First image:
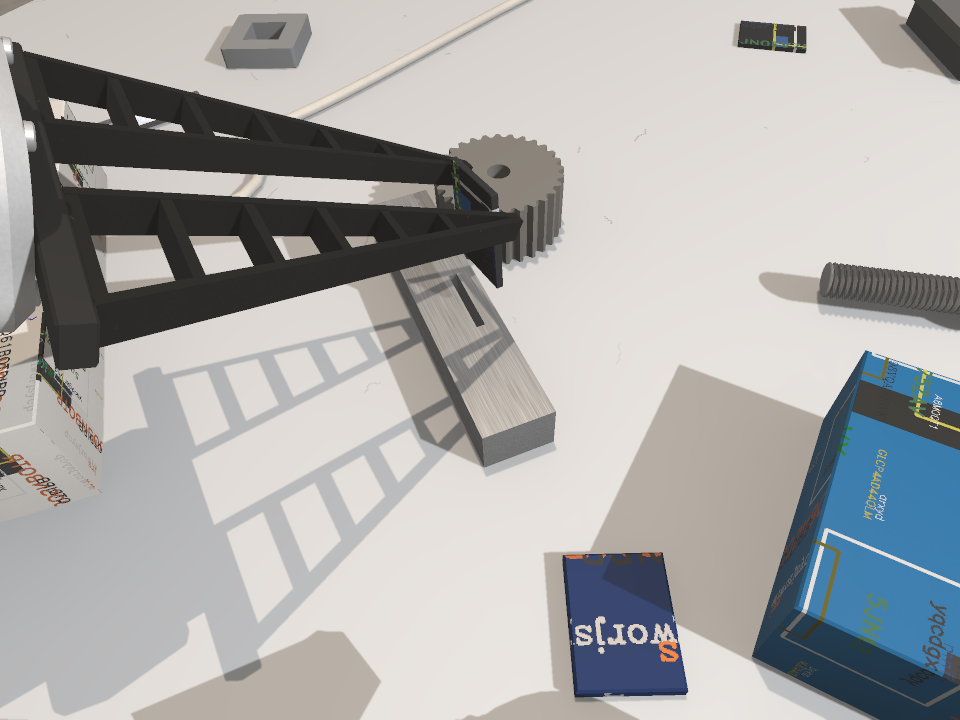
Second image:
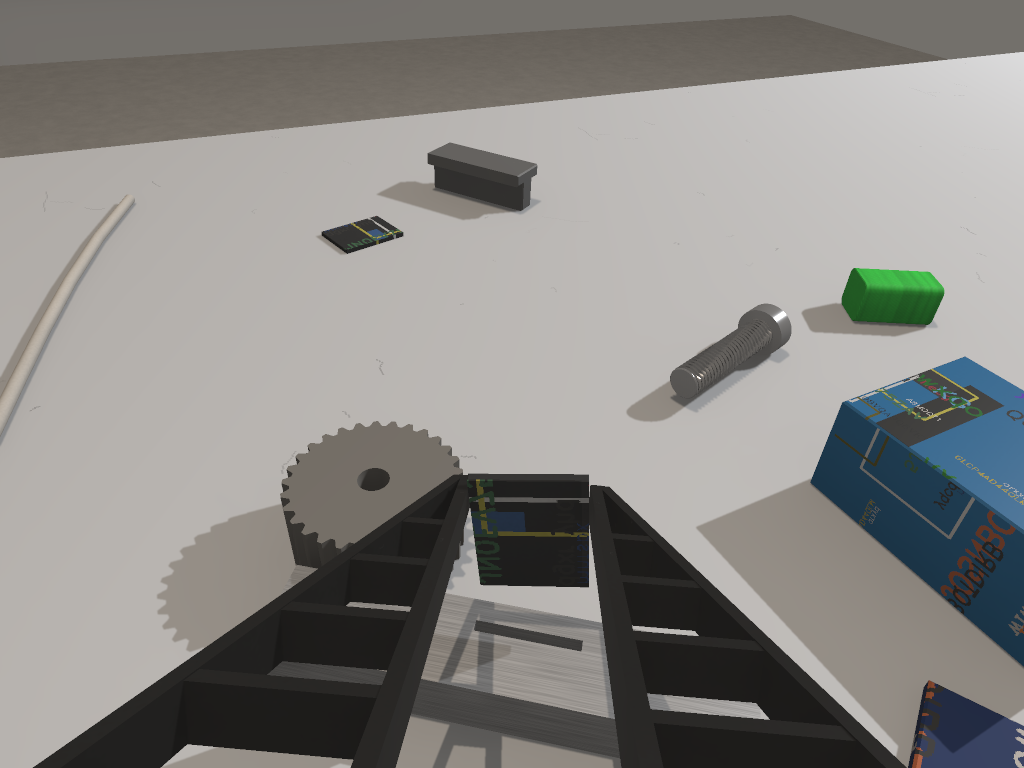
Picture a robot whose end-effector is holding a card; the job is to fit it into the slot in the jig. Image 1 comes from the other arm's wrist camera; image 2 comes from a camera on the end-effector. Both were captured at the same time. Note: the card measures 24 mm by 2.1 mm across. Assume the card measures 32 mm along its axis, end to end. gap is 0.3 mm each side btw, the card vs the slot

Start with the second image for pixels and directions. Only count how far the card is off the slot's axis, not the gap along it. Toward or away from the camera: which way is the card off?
Away from the camera

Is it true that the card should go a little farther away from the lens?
No

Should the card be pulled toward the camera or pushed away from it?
pulled

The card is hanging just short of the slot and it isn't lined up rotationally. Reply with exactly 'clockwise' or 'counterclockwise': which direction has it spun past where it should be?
counterclockwise

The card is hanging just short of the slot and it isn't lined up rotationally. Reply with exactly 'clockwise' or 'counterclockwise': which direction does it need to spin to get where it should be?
clockwise

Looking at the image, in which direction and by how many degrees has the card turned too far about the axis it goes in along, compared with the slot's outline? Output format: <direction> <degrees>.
counterclockwise 7

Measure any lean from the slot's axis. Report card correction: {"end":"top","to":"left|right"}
{"end":"top","to":"right"}

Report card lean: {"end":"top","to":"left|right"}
{"end":"top","to":"left"}

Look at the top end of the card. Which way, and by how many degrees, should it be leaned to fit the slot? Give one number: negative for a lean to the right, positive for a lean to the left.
-6°
